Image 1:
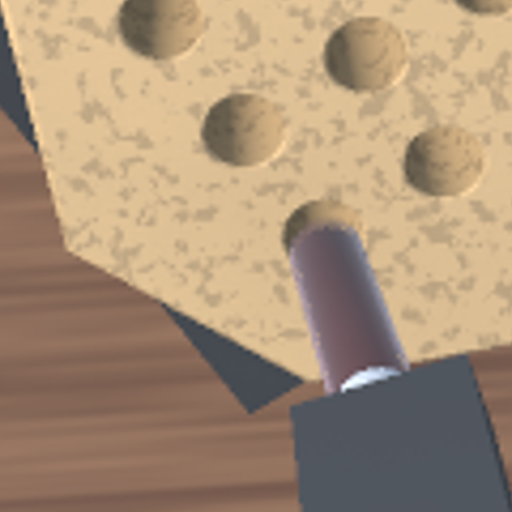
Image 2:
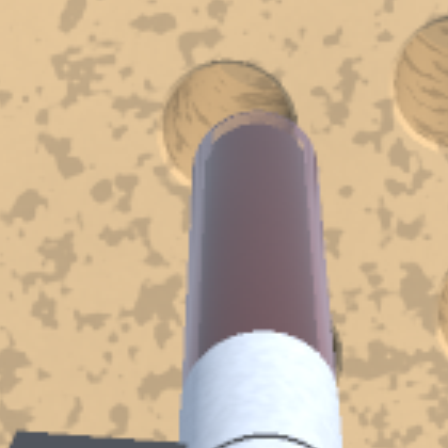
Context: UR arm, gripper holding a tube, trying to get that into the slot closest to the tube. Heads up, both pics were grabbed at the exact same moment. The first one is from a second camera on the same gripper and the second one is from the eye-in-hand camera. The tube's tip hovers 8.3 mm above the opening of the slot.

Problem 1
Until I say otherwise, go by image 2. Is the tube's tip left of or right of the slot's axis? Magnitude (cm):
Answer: right, 0.31 cm

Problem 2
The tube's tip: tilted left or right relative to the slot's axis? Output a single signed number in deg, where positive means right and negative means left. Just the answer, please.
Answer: -7

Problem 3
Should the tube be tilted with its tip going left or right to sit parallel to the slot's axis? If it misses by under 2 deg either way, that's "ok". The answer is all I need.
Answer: right

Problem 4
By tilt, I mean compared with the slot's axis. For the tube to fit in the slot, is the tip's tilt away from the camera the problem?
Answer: No
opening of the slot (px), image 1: x=324, y=236
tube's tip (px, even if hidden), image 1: x=325, y=251
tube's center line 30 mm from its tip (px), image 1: x=363, y=366
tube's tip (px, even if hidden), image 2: x=255, y=165
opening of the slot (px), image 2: x=227, y=129
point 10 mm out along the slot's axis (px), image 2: x=214, y=163
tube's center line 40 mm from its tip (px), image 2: x=259, y=409
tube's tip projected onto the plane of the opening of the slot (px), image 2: x=264, y=137
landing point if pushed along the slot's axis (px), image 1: x=320, y=217

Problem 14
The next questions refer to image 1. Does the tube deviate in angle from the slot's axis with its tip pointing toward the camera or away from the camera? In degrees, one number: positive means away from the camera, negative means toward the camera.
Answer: 7

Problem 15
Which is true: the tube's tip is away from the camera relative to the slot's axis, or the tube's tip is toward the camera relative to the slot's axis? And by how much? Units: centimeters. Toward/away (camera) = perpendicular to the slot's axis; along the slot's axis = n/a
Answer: toward, 0.32 cm

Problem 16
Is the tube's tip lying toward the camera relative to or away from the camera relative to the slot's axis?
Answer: toward
